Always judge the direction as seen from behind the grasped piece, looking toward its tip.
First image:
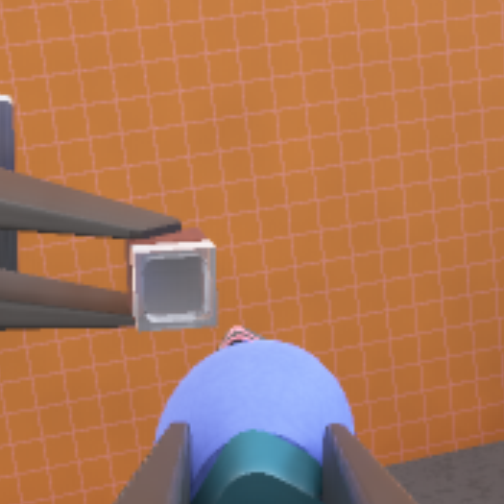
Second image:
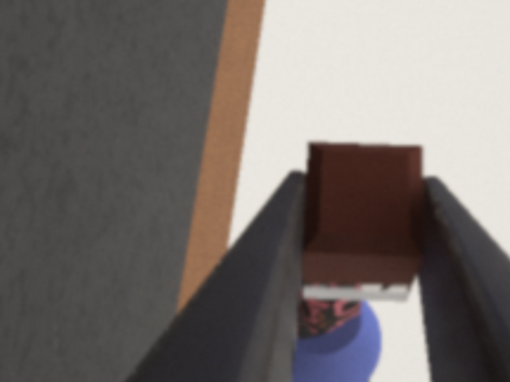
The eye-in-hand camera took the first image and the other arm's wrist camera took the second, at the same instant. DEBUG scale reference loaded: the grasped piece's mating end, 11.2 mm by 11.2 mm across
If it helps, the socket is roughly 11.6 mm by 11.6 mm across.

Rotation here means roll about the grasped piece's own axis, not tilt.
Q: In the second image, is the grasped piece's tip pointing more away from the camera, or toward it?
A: Toward
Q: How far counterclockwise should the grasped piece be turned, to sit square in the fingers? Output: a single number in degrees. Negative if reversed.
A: 28.7
